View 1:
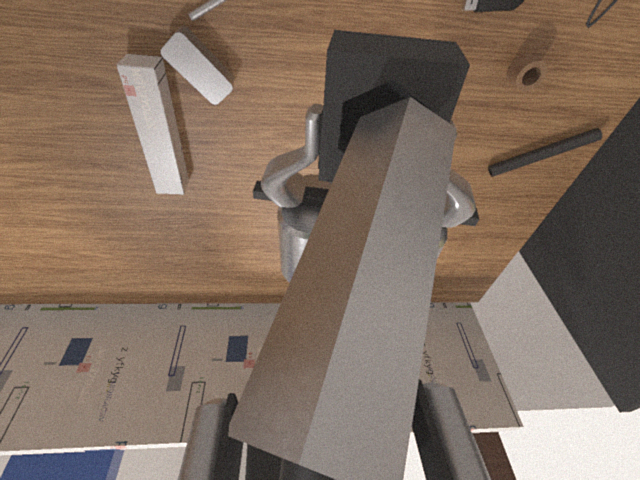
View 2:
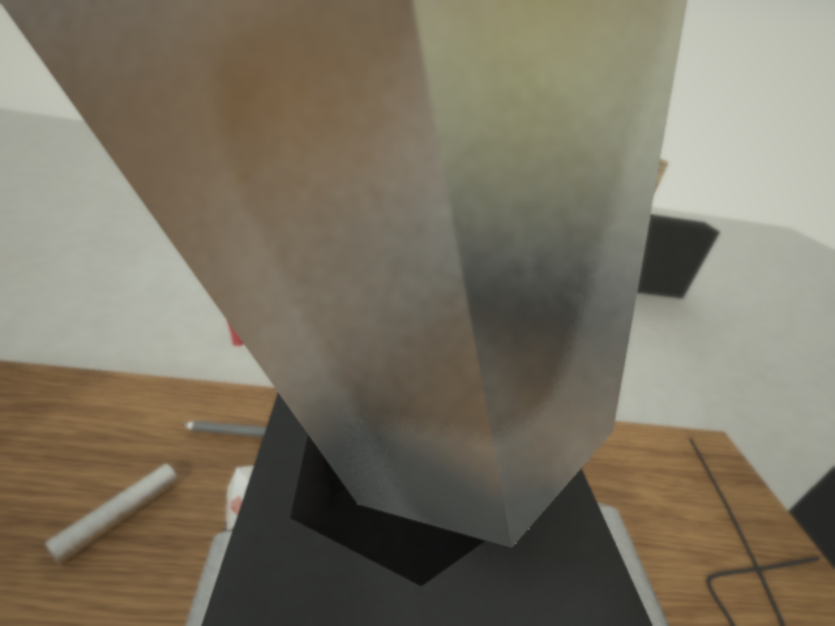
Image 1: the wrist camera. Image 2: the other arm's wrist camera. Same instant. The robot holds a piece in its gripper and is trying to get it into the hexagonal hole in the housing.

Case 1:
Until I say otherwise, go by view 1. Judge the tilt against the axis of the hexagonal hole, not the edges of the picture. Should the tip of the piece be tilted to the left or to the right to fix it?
The tip should be tilted to the left.

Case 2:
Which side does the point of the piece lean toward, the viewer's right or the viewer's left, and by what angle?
The viewer's right, 13°

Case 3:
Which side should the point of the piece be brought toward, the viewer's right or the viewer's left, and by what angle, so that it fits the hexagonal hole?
The viewer's left, 13°

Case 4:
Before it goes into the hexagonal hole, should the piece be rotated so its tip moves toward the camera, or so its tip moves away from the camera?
It should be rotated so its tip moves away from the camera.

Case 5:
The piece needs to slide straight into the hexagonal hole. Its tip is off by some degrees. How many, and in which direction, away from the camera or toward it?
8 degrees, toward the camera.

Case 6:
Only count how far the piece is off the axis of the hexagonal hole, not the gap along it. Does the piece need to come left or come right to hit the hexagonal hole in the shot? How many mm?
Left, 7 mm

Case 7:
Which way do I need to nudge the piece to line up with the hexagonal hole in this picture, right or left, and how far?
Left, 7 mm

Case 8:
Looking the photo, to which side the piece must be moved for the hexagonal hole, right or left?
Left

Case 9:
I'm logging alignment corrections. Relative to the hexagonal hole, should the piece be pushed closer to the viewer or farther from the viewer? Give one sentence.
It should be pushed closer to the viewer.

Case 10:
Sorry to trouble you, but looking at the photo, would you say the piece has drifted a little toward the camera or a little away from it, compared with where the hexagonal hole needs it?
away

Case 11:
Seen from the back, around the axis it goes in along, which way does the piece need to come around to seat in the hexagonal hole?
Clockwise
